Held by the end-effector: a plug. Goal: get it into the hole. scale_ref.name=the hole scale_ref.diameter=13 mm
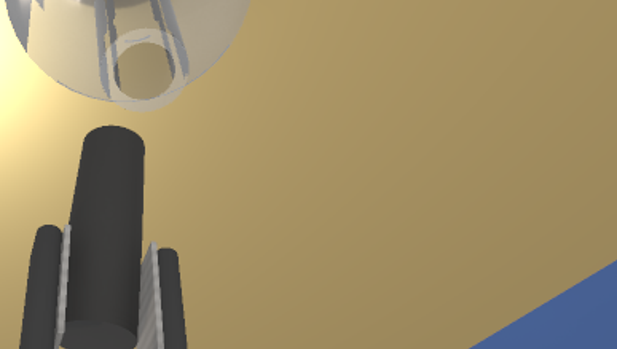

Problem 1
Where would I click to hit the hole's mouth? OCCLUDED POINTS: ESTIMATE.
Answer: (144, 72)

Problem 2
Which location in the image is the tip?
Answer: (113, 146)

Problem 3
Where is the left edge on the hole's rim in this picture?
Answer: (114, 77)

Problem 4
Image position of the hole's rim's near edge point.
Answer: (140, 42)

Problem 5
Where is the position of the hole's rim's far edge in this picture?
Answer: (147, 99)

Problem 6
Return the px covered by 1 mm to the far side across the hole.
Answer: 4.4

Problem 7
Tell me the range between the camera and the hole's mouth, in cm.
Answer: 15.0 cm

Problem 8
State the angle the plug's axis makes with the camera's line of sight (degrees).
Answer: 50°

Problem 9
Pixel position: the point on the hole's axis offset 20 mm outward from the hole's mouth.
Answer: (153, 120)

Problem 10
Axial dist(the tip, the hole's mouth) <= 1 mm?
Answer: no

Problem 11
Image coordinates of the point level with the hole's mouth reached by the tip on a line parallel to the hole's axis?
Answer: (105, 65)

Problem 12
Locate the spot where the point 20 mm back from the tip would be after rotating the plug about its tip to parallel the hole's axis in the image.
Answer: (120, 216)

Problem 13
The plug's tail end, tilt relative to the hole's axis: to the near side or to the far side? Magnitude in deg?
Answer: far side, 17°

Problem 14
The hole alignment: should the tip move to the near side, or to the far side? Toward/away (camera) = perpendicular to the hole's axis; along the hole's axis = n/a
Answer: far side

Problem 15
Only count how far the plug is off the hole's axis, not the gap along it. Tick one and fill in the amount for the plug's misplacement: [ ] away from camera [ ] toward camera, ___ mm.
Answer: Toward camera, 2.9 mm

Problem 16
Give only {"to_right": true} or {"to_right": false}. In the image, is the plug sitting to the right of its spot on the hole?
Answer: {"to_right": false}

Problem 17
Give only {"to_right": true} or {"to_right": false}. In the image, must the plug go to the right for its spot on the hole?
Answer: {"to_right": true}

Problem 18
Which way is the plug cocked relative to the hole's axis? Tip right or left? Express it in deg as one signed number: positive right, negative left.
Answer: 10
